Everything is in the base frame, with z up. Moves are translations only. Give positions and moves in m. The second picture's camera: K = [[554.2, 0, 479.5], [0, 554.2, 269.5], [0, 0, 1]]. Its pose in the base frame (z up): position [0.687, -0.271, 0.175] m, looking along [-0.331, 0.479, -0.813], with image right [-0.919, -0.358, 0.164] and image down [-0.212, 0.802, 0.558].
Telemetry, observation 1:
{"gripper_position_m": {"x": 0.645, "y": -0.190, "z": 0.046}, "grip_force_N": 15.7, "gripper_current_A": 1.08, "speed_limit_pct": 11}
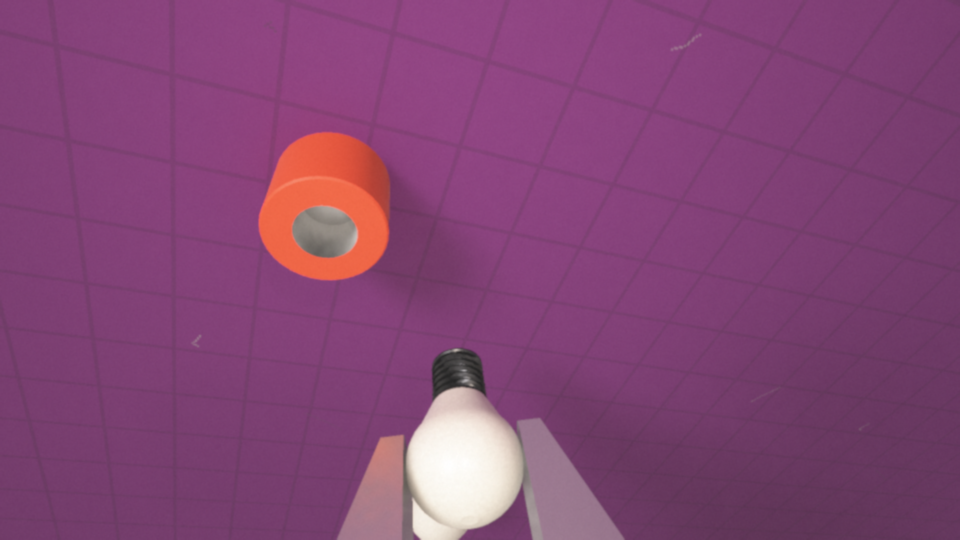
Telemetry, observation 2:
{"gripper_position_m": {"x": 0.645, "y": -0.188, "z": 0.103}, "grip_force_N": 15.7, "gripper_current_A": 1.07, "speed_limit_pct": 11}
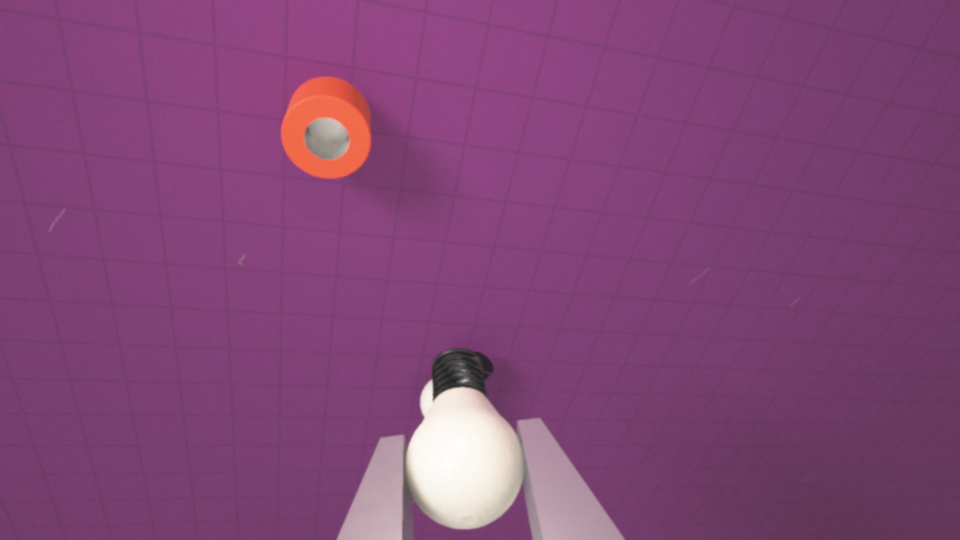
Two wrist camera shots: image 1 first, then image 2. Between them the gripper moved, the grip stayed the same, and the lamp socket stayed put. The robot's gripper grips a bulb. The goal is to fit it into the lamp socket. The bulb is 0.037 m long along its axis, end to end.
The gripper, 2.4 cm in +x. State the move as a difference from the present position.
{"x": 0.024, "y": 0.000, "z": 0.000}
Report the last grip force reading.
15.7 N
